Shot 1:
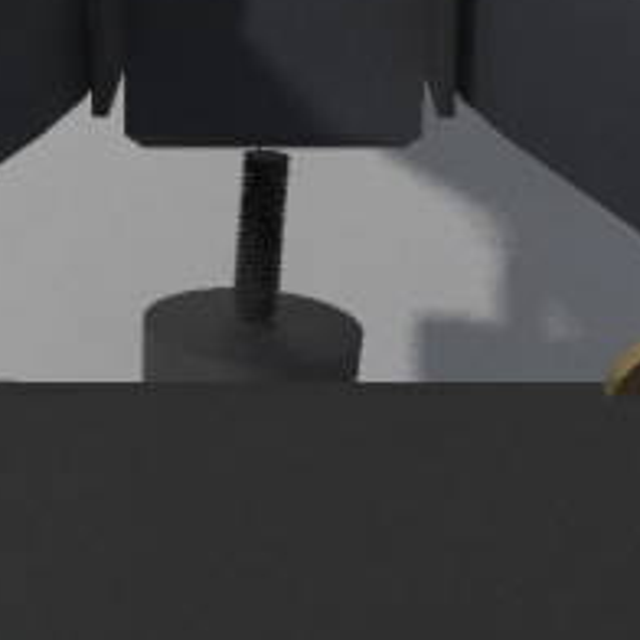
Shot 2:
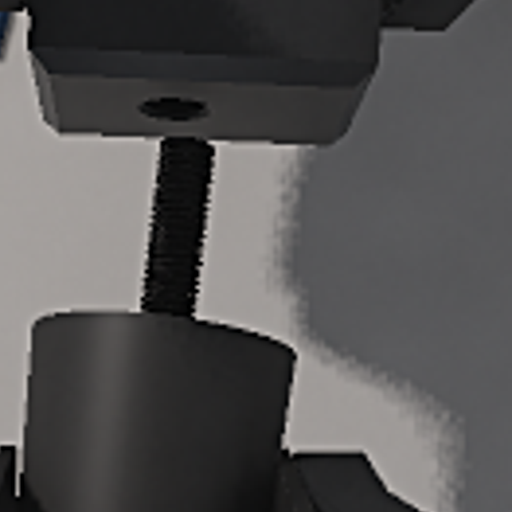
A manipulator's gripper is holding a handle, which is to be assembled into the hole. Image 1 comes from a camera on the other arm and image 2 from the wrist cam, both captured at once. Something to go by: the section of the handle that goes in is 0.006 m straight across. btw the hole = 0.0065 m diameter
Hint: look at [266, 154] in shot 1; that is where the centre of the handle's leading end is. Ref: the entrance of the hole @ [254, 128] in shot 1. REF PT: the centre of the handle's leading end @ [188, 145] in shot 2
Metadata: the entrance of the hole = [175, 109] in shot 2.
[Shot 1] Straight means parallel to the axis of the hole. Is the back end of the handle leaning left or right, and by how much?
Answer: Left, 4°

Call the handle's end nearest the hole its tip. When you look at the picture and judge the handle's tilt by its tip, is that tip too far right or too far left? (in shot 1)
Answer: The tip is too far right.

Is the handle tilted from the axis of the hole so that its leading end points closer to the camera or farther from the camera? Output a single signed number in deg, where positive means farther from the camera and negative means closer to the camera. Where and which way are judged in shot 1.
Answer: 3
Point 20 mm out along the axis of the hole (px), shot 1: [253, 289]
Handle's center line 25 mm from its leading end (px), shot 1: [250, 356]
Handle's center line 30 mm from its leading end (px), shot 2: [153, 431]
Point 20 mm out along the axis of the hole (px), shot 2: [166, 302]
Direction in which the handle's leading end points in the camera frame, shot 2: [0.12, -0.99, 0.10]
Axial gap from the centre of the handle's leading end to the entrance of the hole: 3.4 mm
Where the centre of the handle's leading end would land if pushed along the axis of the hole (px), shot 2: [189, 112]
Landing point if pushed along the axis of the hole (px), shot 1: [266, 126]

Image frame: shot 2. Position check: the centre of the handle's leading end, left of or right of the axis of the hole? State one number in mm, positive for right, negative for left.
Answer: 1.5
